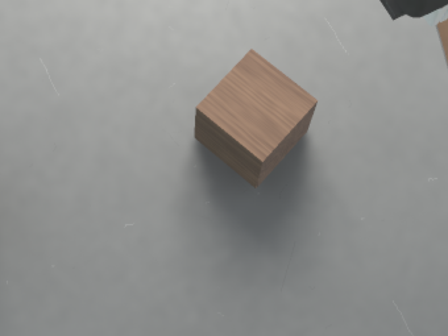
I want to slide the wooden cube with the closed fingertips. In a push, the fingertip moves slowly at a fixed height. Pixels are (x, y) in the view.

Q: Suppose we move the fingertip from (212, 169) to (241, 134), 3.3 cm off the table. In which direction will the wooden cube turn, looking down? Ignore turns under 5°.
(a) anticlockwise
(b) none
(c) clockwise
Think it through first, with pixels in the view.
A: In the view, it goes mostly up.
The center of mass is at (253, 119).
The push's line passes through the center of mass.
Pushing up, through the center of mass, slides it with almost no turn.
Answer: b
